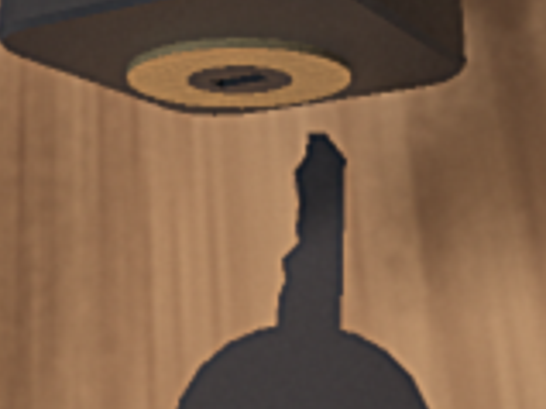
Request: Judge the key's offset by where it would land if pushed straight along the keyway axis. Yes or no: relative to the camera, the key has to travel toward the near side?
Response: No
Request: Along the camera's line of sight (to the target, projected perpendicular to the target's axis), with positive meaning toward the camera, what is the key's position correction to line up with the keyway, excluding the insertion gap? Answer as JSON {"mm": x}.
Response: {"mm": -5.3}
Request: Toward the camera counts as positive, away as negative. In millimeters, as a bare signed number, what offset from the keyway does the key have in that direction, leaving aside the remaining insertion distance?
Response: 5.3
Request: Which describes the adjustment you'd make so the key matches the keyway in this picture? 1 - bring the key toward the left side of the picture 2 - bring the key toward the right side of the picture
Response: 1
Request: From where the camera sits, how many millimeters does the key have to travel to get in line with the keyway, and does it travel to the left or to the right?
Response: 8.7 mm, to the left
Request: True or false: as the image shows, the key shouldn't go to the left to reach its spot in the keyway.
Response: False
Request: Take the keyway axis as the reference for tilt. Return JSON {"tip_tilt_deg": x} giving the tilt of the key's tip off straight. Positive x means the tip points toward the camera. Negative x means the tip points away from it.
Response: {"tip_tilt_deg": -19}
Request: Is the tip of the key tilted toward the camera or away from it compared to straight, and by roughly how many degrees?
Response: Away from the camera, 19°
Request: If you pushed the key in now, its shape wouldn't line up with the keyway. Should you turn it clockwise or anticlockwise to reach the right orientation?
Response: Turn it anticlockwise.
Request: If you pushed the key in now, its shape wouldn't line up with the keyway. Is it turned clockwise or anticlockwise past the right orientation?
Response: It's turned clockwise past it.
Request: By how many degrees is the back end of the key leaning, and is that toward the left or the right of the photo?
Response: 4°, toward the left.
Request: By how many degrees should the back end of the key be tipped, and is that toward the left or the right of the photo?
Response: 4°, toward the right.
